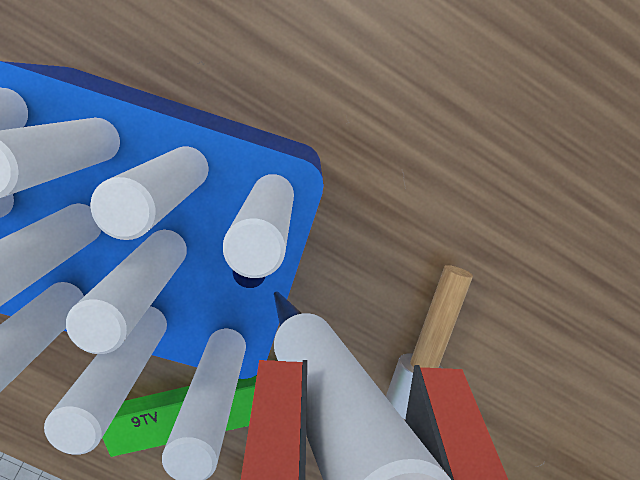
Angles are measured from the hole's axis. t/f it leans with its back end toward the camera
true
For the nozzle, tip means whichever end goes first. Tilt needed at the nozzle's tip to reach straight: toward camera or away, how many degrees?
Toward, 11°
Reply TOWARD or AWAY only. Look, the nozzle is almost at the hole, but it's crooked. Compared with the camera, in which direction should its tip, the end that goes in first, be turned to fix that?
TOWARD
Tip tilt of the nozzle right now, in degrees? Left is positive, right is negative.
+9°
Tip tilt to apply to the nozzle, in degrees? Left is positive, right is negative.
-9°
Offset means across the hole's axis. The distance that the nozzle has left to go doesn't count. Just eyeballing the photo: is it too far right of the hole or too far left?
It's too far right.
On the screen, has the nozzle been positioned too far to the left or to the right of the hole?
It has been positioned too far to the right.
